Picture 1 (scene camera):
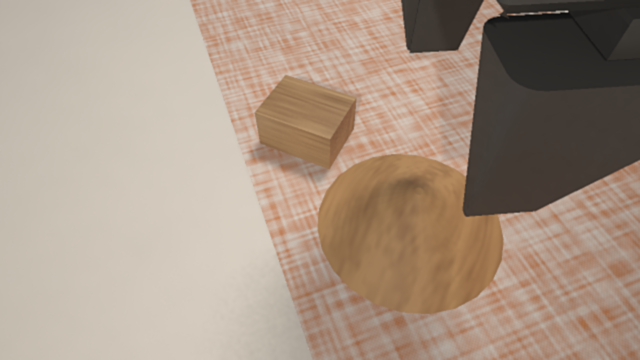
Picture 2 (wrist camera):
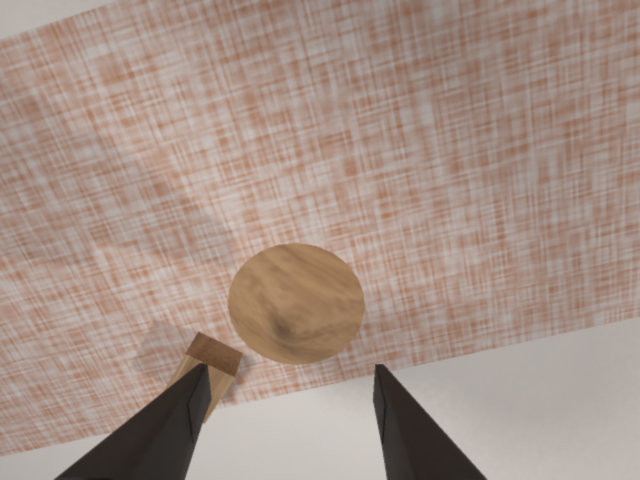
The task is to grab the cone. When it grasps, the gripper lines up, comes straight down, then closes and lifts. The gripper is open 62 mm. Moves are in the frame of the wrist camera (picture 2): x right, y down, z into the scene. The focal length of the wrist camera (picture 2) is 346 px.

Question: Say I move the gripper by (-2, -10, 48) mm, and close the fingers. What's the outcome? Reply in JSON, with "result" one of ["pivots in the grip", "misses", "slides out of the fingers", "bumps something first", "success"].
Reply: {"result": "slides out of the fingers"}

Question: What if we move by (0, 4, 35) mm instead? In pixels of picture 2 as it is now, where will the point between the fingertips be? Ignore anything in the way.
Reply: (297, 359)

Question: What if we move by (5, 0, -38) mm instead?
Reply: (299, 439)

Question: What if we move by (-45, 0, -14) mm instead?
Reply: (156, 398)
